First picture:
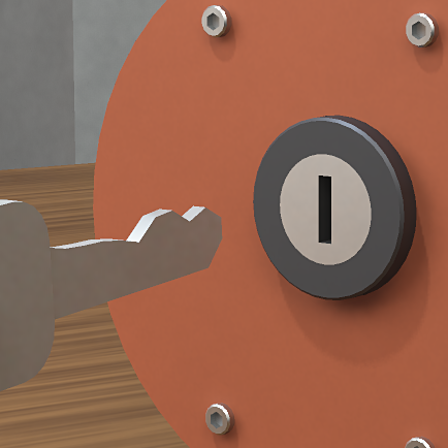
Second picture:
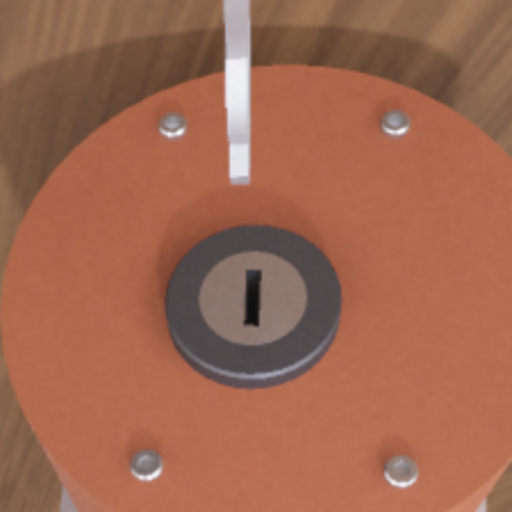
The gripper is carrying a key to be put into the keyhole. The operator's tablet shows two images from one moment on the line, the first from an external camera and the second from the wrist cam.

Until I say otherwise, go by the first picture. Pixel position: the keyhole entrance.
[325, 209]
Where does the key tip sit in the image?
[215, 227]
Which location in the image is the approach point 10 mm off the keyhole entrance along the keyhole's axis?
[280, 218]
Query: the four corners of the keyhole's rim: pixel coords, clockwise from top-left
[318, 175], [331, 176], [331, 243], [318, 242]
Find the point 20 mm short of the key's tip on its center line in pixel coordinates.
[110, 260]
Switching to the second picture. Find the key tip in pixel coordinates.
[240, 174]
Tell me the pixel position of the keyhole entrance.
[252, 297]
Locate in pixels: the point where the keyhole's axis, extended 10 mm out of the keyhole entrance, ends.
[252, 252]
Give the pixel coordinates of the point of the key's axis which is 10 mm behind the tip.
[239, 99]
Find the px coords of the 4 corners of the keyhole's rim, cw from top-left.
[246, 269], [261, 269], [259, 326], [243, 326]
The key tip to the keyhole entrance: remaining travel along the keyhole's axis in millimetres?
25.2 mm
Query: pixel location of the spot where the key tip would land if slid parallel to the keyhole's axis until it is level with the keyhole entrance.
[243, 303]
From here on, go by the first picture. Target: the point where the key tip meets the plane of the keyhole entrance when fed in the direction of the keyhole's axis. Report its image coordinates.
[332, 202]
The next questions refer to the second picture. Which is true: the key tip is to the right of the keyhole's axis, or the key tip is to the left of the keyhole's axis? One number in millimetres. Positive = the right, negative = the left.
-1.3
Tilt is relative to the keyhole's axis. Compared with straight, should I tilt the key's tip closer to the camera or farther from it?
Farther from the camera.
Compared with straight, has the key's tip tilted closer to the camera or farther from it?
Closer to the camera.
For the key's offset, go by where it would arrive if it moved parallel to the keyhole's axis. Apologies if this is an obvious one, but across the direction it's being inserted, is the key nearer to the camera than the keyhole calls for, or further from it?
nearer
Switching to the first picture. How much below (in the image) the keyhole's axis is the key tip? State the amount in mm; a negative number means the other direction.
-0.7
